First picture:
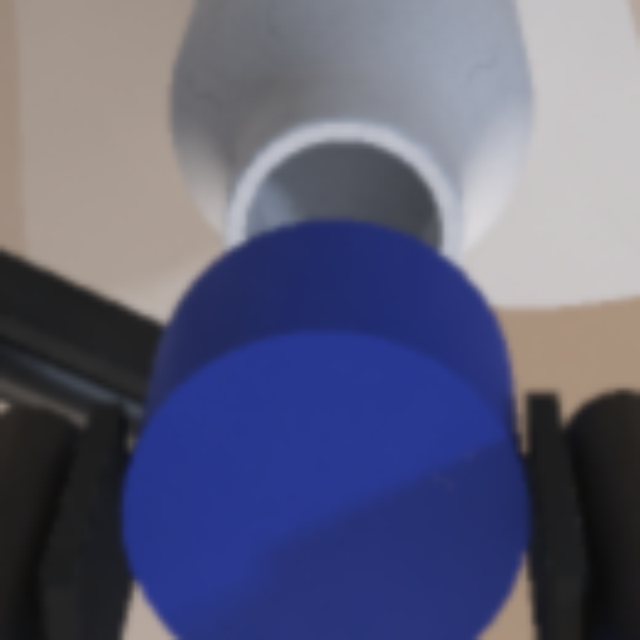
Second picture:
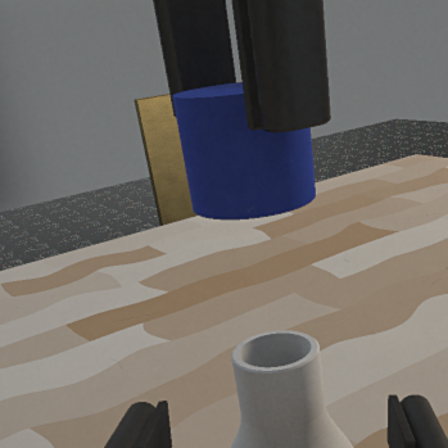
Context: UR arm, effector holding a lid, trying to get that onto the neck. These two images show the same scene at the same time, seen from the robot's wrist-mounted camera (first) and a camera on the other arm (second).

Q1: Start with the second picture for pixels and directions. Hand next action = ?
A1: It's lined up and straight, so push it straight on.
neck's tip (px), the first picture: (343, 234)
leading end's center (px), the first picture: (333, 386)
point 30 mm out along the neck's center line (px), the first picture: (336, 356)
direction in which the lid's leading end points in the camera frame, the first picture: [0.00, -0.33, 0.94]
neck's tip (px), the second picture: (275, 349)
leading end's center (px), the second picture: (254, 202)
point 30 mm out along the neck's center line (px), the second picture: (260, 233)
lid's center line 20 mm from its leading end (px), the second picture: (241, 105)
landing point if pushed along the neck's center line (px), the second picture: (273, 349)
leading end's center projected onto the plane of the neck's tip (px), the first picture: (343, 230)
